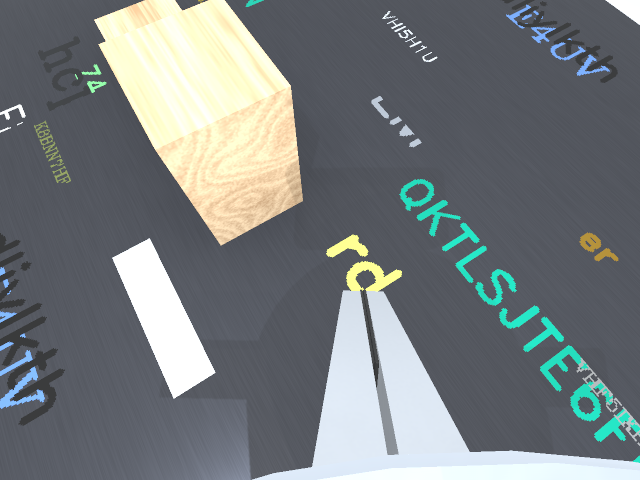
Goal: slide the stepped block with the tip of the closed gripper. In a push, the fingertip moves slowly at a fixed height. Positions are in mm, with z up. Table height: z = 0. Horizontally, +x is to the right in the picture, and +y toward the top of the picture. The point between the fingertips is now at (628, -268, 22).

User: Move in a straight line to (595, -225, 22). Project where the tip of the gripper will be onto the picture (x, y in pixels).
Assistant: (252, 171)

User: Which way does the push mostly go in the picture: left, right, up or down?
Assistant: up

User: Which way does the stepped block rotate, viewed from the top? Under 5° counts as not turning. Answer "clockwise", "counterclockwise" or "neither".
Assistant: neither

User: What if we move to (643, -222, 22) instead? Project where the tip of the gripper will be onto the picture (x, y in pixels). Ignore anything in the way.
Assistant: (403, 162)

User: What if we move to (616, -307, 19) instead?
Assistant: (319, 466)

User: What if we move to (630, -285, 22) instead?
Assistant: (373, 370)
